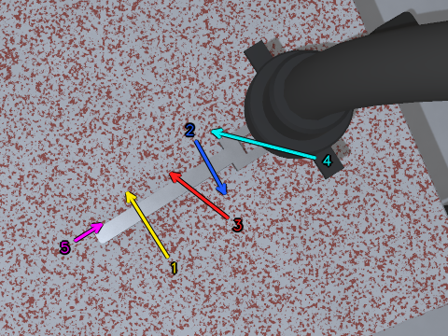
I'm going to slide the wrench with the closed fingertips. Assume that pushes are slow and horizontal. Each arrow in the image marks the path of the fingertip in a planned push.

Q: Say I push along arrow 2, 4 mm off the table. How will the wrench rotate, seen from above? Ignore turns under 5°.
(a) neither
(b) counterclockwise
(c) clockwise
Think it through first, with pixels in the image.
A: The push goes from (196, 141) to (224, 192).
In the image, it goes mostly down.
The center of mass is at (186, 182).
The push's line passes right of the center of mass.
Pushing down, right of the center of mass, turns it clockwise.
Answer: c
